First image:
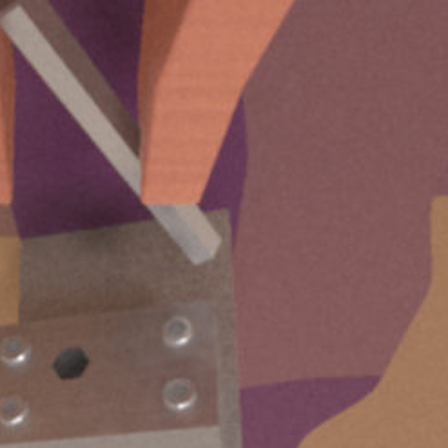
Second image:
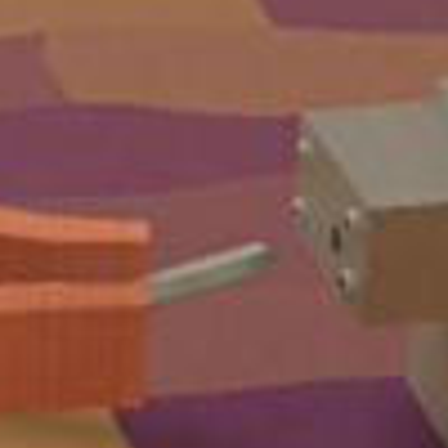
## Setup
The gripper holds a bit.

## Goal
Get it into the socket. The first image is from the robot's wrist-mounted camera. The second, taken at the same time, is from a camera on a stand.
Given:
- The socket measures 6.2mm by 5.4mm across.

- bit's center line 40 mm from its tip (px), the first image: (50, 48)
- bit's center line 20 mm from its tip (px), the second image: (166, 288)
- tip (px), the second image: (264, 259)
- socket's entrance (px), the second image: (336, 240)

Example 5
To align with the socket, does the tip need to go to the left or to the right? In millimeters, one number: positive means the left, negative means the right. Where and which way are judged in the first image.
24.3

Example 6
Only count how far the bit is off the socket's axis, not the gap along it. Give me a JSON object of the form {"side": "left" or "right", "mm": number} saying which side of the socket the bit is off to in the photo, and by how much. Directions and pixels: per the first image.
{"side": "right", "mm": 24.3}
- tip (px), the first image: (204, 248)

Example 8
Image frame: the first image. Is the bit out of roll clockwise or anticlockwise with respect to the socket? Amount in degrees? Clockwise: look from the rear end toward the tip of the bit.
anticlockwise, 1°
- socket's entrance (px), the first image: (70, 363)

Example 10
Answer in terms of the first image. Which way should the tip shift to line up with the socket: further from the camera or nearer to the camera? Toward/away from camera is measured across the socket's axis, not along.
nearer

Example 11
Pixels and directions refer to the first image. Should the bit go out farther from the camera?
No
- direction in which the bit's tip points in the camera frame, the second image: [0.91, -0.27, 0.30]
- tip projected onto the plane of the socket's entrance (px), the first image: (207, 268)

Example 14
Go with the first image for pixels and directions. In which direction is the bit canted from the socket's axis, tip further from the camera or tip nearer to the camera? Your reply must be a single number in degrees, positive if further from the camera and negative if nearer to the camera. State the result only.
-5

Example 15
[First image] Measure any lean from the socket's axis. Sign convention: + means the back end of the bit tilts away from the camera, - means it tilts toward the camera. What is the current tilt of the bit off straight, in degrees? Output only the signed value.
+5
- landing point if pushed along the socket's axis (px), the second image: (292, 256)

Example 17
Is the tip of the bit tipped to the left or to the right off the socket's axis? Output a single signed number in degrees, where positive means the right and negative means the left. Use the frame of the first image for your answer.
19

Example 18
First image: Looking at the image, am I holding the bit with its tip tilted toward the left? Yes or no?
No
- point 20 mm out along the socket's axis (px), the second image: (215, 252)
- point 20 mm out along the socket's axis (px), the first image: (35, 289)
